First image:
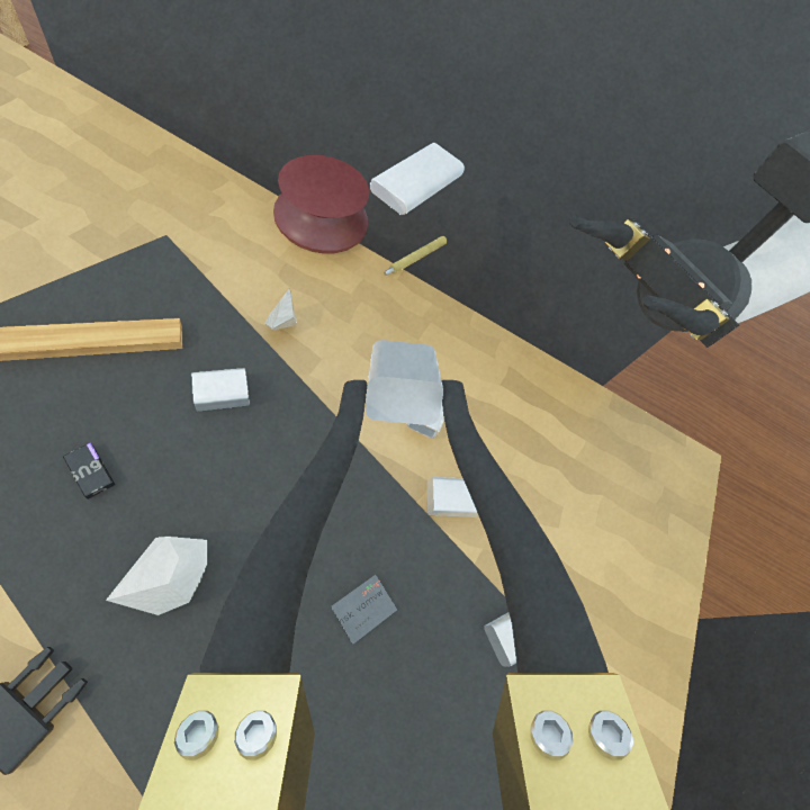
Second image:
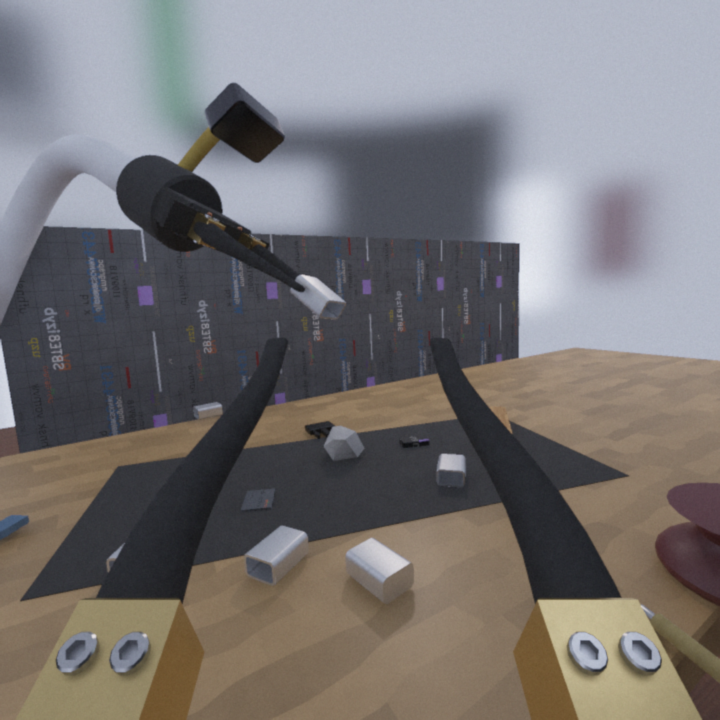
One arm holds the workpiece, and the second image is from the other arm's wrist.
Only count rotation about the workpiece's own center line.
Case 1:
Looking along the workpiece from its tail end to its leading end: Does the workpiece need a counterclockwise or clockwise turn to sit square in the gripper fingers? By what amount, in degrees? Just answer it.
7° counterclockwise
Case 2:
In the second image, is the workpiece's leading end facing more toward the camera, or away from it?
toward
